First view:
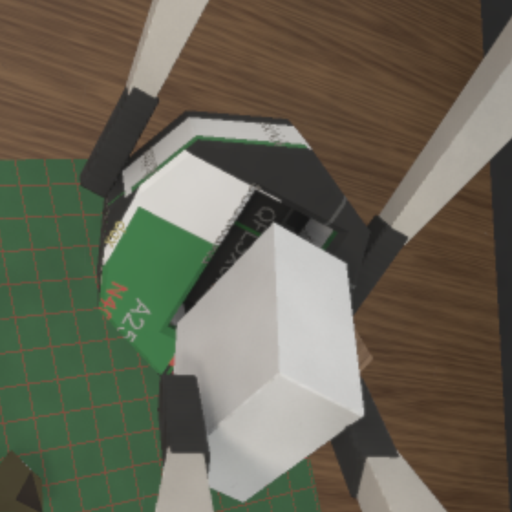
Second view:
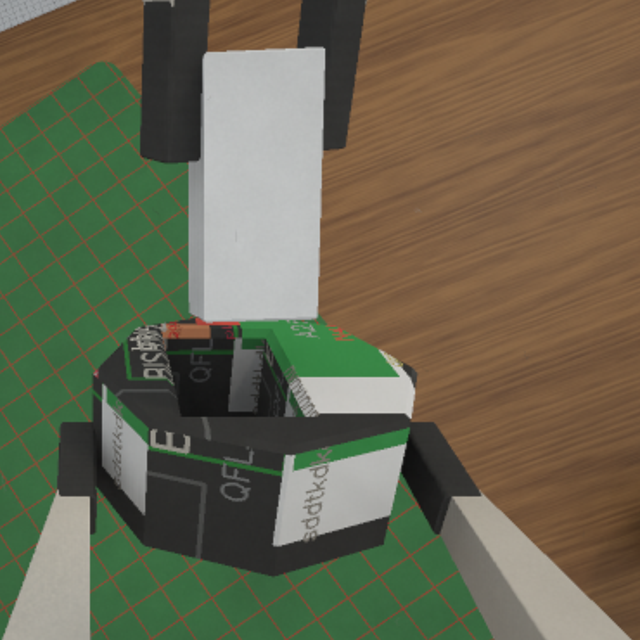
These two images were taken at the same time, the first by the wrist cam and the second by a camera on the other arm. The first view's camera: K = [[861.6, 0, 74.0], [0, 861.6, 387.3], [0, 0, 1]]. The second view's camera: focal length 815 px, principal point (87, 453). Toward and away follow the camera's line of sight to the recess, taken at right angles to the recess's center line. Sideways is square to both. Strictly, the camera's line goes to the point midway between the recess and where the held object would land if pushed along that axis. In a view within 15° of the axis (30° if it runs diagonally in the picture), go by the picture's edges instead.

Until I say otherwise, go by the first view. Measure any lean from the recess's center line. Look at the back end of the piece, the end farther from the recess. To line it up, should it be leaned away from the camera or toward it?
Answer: Toward it
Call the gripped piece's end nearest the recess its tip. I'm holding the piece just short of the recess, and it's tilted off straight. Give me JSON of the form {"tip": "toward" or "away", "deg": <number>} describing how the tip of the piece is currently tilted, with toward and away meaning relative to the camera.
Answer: {"tip": "toward", "deg": 13}
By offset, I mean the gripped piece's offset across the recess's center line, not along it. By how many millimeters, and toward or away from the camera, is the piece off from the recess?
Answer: 3.6 mm toward the camera.
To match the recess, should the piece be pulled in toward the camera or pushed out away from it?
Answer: Pushed out
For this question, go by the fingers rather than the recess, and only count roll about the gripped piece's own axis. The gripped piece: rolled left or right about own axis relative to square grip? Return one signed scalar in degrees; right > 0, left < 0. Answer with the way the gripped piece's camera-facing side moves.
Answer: 29
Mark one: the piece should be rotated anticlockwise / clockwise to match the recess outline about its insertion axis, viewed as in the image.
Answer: anticlockwise
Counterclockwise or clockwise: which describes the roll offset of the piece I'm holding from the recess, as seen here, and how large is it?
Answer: Clockwise, 3°.
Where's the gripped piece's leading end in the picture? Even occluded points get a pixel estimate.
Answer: (257, 294)
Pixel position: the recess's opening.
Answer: (251, 283)
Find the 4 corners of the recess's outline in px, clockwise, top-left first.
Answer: (256, 191), (339, 235), (246, 366), (167, 329)
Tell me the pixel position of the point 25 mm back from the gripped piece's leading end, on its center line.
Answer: (258, 358)
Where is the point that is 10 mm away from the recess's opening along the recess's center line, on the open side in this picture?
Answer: (256, 298)
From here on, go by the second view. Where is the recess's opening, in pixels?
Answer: (228, 367)
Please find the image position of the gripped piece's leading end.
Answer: (245, 316)
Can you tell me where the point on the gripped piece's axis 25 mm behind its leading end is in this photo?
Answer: (247, 207)
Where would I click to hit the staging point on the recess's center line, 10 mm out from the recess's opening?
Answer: (232, 330)
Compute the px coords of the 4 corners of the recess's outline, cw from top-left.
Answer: (163, 331), (266, 331), (308, 412), (182, 412)
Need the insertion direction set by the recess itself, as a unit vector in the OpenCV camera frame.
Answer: [0.00, 0.86, 0.50]
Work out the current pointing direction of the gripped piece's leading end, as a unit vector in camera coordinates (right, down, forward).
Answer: [0.03, 0.98, 0.21]
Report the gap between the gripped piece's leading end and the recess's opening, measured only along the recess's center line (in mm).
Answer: 14.5
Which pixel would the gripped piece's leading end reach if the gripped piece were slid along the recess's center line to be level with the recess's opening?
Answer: (240, 372)
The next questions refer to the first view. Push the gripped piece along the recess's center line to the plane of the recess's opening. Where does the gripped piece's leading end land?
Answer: (248, 272)
